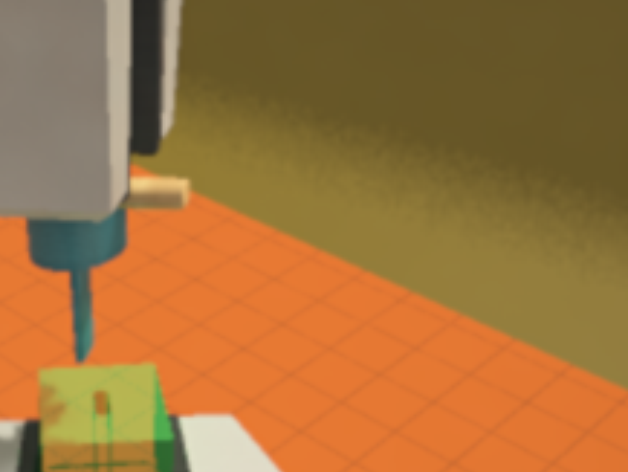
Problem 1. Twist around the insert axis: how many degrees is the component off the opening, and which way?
16°, clockwise
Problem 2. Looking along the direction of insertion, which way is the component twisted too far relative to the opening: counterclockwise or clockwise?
clockwise
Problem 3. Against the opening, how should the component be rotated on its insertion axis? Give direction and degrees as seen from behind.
Anticlockwise 16°
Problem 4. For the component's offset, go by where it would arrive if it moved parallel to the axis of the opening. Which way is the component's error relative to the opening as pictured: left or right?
Left
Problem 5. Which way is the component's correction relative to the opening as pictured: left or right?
Right
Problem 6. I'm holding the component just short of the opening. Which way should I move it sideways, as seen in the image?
Right.
